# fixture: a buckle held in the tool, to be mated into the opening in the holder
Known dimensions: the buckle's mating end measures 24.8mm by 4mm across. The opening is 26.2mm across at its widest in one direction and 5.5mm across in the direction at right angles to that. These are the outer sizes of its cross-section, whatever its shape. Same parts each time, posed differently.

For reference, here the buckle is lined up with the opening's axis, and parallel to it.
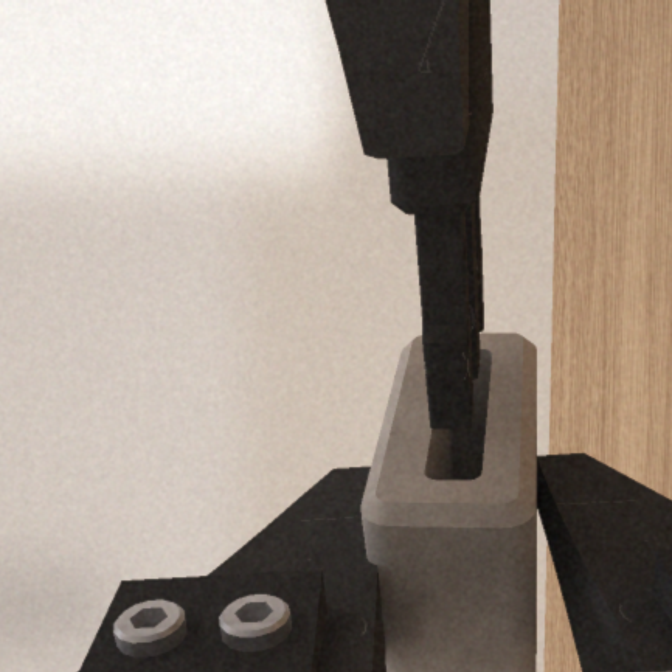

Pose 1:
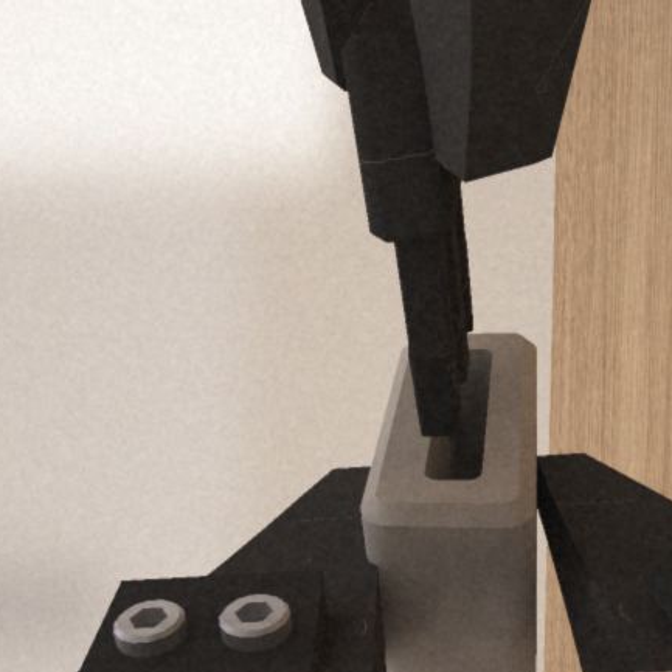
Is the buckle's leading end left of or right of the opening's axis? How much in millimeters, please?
Left, 1.1 mm
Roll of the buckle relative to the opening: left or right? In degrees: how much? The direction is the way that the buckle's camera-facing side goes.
Right, 0.2°
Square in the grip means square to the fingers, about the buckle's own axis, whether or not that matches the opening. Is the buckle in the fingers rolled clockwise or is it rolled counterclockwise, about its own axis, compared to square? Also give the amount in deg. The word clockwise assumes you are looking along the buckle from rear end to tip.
Clockwise, 26.2°
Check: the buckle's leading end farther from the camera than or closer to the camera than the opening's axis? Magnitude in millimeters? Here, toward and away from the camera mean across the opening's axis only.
Farther, 2.7 mm
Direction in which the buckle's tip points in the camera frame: [0.16, 0.80, 0.58]
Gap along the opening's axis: 2.6 mm

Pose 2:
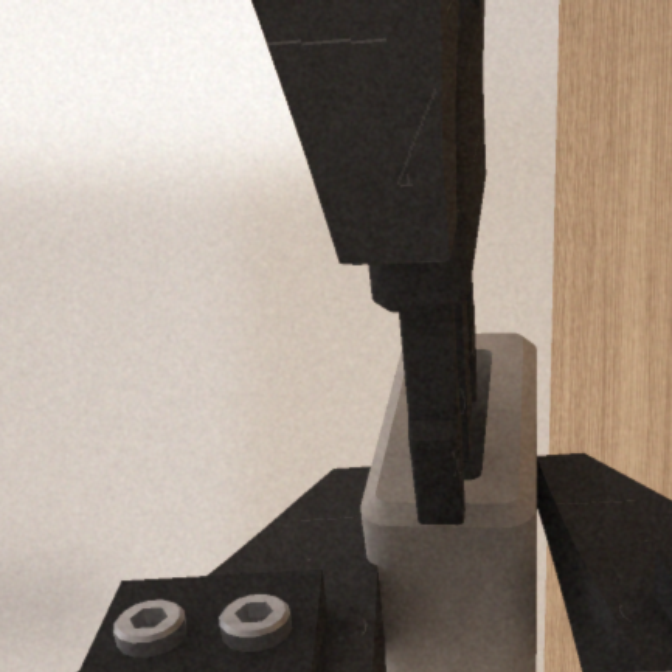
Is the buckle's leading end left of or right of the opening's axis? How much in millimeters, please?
Left, 1.4 mm
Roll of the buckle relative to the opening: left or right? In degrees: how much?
0.0°
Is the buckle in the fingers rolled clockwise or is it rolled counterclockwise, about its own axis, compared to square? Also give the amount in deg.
0.0°
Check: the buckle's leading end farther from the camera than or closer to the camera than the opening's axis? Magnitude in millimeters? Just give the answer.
Closer, 9.6 mm
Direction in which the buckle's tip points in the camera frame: [0.11, 0.82, 0.56]
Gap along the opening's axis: 1.0 mm
